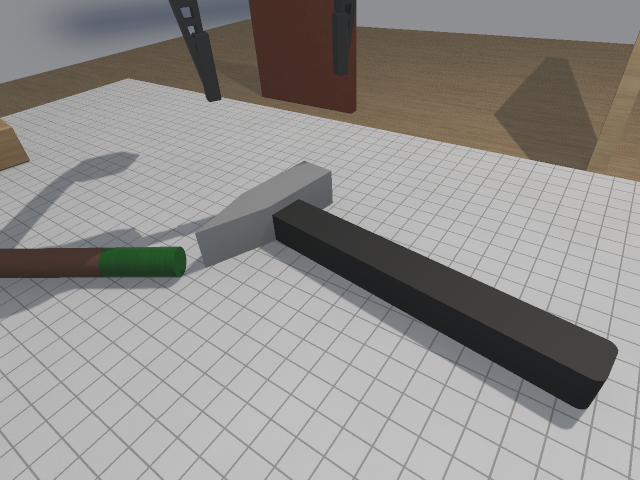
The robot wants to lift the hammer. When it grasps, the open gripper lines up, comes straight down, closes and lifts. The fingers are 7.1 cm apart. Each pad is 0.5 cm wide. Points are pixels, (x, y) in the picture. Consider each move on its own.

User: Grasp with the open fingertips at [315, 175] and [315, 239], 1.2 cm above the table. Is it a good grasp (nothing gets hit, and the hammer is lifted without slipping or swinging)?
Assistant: No.

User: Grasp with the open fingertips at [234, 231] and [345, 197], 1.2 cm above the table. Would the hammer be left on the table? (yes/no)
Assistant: yes

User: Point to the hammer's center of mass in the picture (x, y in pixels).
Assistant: [288, 212]
